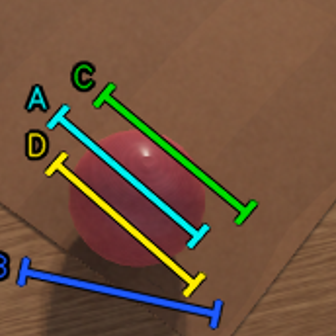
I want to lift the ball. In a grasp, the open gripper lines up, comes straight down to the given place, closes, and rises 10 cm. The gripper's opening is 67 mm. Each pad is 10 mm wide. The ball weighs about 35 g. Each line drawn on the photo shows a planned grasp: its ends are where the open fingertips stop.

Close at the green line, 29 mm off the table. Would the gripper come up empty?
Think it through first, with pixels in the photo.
Open fingertips: (104, 95) and (245, 212)
Way in: clear.
The fingers overlap it by 12 mm from their tips.
They meet a corner or a slope.
That's too steep for friction to hold.
Answer: Yes
